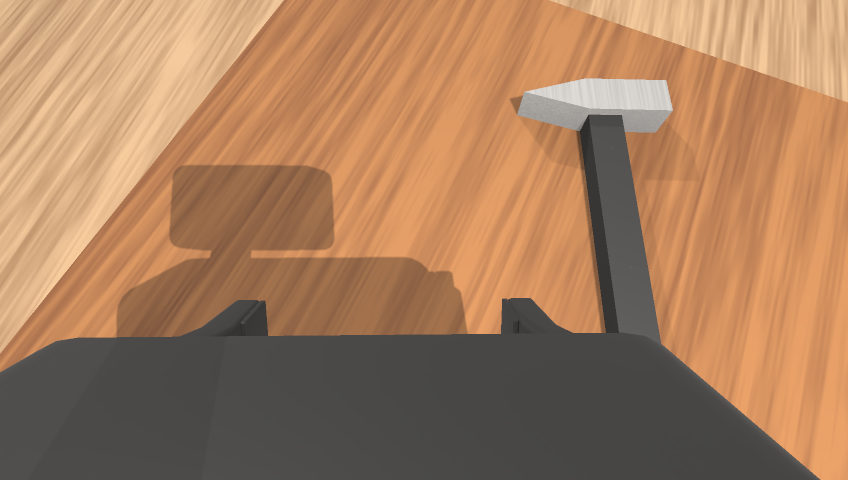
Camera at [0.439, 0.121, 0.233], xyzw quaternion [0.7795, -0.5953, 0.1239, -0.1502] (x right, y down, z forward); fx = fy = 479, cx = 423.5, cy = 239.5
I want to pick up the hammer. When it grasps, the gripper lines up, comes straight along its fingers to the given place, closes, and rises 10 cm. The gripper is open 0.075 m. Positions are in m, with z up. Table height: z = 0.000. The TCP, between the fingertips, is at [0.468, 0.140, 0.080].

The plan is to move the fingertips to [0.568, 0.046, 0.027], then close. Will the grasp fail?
Yes.

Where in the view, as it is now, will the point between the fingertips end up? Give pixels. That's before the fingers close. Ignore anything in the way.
[636, 202]

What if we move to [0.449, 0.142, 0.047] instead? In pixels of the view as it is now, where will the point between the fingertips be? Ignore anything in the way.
[368, 392]

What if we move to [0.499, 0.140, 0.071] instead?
[410, 251]

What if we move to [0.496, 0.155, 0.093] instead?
[360, 222]

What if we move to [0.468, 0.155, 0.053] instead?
[349, 330]

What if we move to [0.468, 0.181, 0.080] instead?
[264, 292]

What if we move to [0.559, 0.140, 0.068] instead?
[449, 123]

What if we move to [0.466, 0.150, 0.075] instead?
[354, 325]

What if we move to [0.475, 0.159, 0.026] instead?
[353, 324]
